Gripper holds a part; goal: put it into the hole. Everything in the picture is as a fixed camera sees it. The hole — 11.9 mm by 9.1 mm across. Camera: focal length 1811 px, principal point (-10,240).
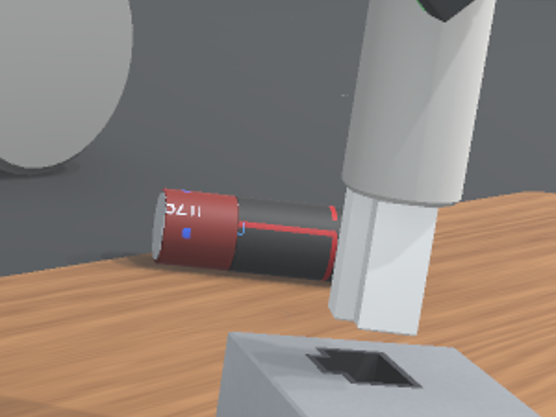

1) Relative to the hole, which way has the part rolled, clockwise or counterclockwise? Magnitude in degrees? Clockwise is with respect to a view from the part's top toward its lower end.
Clockwise, 10°

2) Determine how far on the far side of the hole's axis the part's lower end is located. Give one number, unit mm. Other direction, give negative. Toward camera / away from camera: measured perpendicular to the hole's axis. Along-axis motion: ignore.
-1.0

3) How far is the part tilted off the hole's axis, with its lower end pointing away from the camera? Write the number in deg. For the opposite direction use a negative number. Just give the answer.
0

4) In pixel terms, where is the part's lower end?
(378,319)

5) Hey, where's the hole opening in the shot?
(367,367)

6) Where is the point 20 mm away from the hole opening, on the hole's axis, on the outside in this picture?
(395,200)

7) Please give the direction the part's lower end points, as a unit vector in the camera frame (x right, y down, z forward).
[-0.11, 0.97, 0.23]

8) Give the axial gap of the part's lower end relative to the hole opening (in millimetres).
6.1 mm

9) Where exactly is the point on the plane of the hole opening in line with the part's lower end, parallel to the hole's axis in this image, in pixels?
(369,370)

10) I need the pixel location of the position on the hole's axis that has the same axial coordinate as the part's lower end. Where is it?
(375,317)
